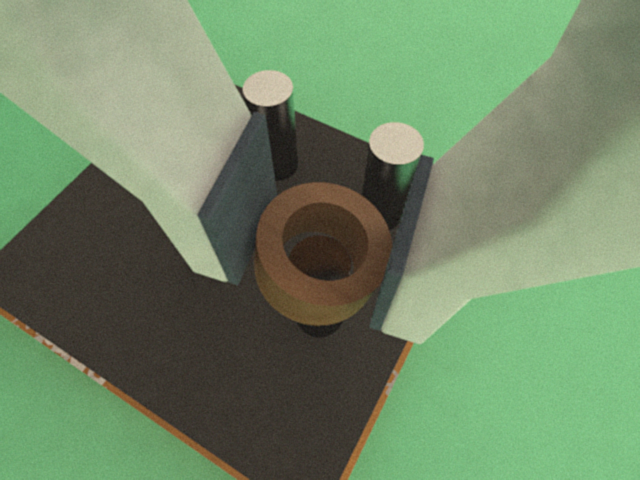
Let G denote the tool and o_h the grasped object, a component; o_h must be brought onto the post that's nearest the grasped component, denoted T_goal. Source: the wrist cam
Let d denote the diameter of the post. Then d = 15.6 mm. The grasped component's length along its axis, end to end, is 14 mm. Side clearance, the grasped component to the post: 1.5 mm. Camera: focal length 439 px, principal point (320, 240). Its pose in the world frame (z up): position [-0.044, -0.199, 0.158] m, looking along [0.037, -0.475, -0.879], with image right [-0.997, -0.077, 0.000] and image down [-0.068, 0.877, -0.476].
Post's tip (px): (319, 262)
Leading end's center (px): (315, 266)
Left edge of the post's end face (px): (287, 263)
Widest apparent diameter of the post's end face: 63 px
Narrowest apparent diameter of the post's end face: 57 px
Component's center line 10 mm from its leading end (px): (322, 247)
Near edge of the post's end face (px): (319, 292)
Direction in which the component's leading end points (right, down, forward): [-0.17, 0.45, 0.88]
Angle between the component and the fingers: 10 deg
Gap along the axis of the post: 2.5 mm
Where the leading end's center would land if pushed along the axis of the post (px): (315, 270)

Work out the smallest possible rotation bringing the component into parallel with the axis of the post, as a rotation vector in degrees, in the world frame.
[0, 10, 0]

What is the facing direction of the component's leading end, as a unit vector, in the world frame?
[0.17, -0.01, -0.99]

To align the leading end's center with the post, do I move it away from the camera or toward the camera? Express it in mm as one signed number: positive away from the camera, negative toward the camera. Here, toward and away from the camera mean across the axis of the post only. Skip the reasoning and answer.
2.0

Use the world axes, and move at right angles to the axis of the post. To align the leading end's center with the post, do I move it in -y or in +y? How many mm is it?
2.1 mm -y

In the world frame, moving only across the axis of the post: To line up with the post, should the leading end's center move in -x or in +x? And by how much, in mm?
0.7 mm -x

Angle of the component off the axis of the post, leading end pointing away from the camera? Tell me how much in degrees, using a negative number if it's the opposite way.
1

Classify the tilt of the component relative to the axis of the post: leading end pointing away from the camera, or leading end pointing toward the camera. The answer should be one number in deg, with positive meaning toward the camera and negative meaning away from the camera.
-1

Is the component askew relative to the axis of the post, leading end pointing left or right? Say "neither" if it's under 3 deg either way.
Left

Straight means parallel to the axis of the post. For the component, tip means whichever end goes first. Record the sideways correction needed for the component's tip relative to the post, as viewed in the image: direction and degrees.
Right, 10°
